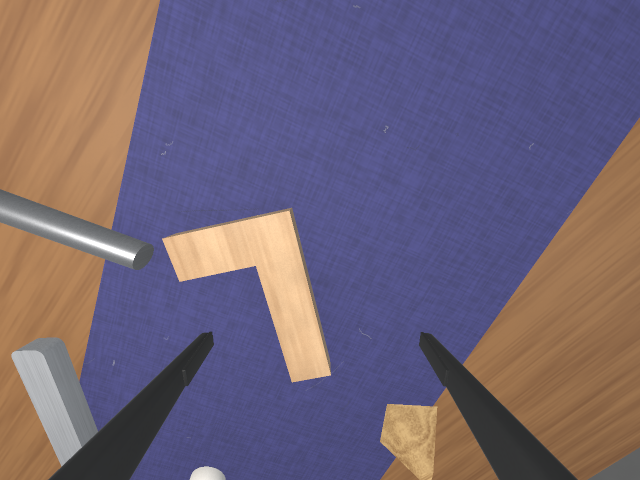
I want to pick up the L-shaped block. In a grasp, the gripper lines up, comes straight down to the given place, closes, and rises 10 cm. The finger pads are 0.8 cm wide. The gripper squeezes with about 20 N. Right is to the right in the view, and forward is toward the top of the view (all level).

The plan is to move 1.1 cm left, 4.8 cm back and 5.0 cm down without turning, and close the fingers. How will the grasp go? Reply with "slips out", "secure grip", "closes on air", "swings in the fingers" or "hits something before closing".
secure grip

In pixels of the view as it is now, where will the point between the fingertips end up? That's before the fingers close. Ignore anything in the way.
(302, 349)
